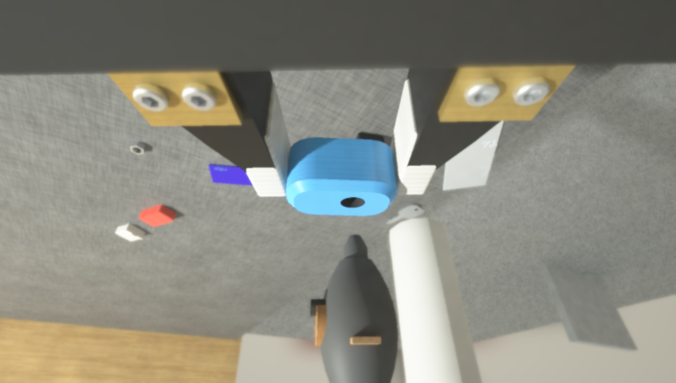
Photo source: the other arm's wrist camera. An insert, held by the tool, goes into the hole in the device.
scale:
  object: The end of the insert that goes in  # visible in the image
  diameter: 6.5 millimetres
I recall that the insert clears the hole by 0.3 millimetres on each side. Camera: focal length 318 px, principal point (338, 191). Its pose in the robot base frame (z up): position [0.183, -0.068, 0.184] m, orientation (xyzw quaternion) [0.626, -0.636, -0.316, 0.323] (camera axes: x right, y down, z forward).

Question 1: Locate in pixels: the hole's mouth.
(352, 202)

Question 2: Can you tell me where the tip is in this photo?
(354, 236)

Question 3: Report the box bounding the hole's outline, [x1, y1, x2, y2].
[340, 197, 365, 207]

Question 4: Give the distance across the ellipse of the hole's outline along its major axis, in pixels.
25

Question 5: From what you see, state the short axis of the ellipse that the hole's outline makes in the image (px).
11

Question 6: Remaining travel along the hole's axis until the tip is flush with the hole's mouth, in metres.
0.011 m

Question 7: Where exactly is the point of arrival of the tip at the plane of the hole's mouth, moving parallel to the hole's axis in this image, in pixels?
(353, 200)

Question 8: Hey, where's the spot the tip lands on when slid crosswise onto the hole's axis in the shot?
(353, 238)

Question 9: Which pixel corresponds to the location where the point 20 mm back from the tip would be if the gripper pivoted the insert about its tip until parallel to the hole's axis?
(357, 315)

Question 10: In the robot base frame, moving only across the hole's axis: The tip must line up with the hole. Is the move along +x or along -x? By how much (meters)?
0.001 m -x

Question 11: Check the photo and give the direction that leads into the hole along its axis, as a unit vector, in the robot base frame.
[0.15, -0.01, -0.99]

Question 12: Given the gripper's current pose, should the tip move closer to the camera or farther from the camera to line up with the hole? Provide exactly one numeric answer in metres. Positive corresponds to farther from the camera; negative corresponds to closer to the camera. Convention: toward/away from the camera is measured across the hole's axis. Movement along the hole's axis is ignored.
0.001

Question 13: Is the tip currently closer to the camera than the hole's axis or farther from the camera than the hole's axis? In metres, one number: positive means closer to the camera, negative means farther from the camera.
0.001

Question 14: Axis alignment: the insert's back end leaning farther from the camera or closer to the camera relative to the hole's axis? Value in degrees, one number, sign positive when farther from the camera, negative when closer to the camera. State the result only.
0

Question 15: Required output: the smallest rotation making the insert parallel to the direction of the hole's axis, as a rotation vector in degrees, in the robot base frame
[0, 0, 0]

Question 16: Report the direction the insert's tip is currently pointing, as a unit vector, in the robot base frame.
[0.15, -0.01, -0.99]

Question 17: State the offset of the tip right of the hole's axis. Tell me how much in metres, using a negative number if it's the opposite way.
0.000

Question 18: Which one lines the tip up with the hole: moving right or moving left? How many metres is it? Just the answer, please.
0.000 m
